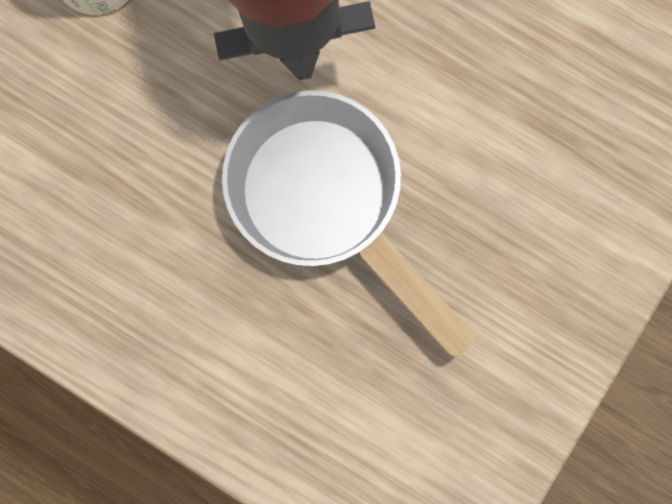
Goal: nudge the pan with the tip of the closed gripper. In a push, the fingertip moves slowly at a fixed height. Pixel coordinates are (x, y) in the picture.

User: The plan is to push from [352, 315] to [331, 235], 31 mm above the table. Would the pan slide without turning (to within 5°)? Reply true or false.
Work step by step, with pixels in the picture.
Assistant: In the picture, it goes mostly up.
The center of mass is at [320, 192].
The push's line passes through the center of mass.
Pushing up, through the center of mass, slides it with almost no turn.
Answer: true
